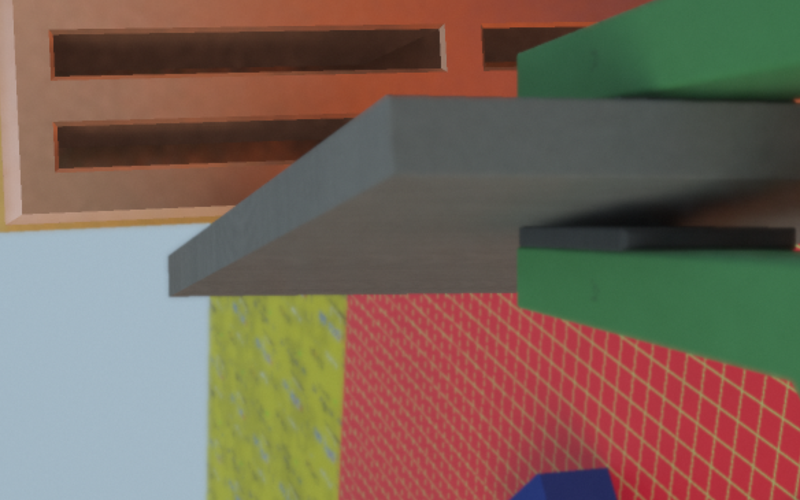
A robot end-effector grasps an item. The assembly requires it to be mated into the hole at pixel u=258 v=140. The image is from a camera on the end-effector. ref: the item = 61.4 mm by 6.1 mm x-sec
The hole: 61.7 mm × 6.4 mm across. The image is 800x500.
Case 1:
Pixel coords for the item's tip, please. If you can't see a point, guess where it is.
(369, 274)
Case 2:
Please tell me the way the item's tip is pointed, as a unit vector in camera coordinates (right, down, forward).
[-0.19, 0.15, 0.97]
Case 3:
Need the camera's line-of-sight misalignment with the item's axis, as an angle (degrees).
19.0 degrees
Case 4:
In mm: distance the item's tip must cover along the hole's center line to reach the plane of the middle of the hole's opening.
Can't tell exactly from nearly end-on: roughly 0 to 13 mm. A side view would settle it.
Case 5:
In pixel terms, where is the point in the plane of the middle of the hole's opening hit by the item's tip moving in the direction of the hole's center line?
(353, 274)
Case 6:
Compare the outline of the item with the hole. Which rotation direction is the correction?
Counterclockwise
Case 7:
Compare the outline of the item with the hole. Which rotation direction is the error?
Clockwise
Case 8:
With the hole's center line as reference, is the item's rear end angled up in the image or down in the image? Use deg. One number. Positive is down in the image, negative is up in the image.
-6.4
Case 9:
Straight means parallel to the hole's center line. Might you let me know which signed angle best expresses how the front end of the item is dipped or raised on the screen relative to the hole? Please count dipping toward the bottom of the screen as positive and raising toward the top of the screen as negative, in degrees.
+6.4°
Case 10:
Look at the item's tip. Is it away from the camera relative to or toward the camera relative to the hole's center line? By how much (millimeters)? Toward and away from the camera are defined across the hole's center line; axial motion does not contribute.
Away, 11.9 mm
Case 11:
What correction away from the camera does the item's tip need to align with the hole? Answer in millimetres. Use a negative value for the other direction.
-11.9
